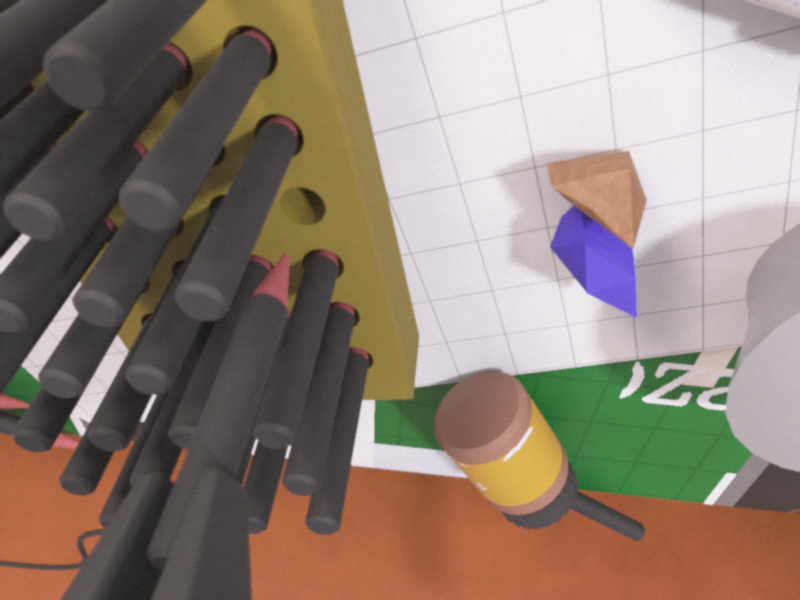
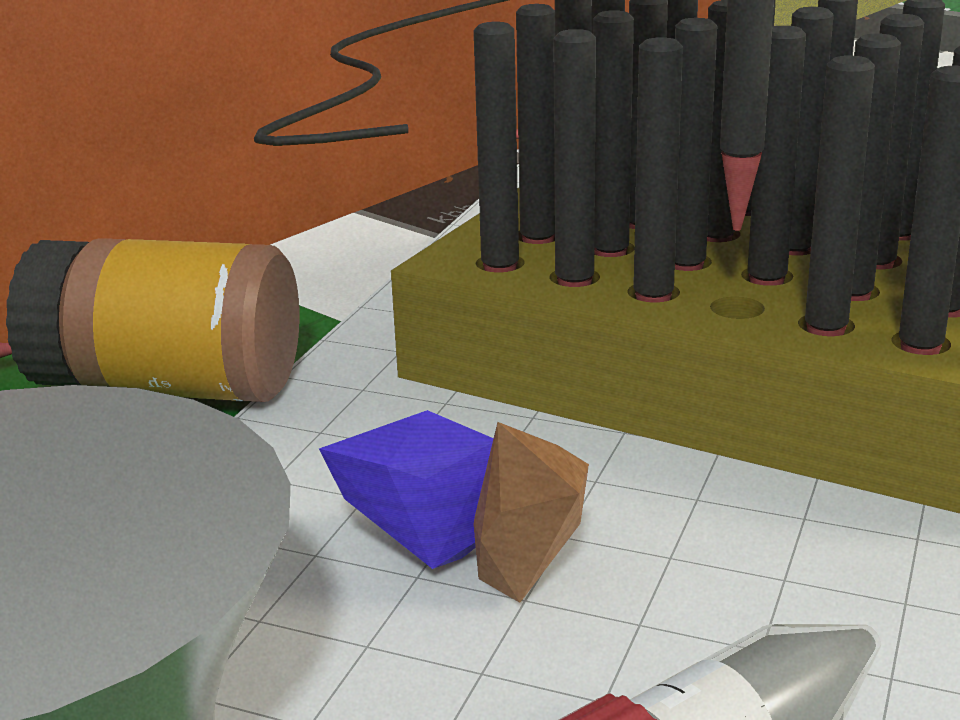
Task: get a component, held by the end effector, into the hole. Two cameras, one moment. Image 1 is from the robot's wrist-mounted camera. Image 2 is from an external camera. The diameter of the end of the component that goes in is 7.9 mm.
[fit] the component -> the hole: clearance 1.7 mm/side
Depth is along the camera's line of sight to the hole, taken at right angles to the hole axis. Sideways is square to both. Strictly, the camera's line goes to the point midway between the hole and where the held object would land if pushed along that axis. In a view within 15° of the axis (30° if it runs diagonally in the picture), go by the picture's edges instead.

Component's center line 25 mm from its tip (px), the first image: (256, 337)
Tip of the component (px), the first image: (286, 255)
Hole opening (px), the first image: (302, 206)
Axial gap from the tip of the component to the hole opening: 17.0 mm
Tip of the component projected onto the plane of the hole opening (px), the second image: (732, 305)
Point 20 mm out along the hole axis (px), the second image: (742, 217)
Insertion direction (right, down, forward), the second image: [0.03, 0.89, 0.45]
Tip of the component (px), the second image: (737, 229)
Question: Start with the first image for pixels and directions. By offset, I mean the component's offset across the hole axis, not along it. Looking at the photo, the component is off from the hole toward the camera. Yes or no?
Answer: No
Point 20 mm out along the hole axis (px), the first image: (283, 259)
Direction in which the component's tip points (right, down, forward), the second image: [0.03, 0.89, 0.45]
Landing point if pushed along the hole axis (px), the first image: (302, 211)
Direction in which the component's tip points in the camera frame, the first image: [0.10, -0.69, 0.72]
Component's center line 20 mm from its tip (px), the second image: (742, 133)
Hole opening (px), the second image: (737, 307)
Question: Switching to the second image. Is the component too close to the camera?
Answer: No.
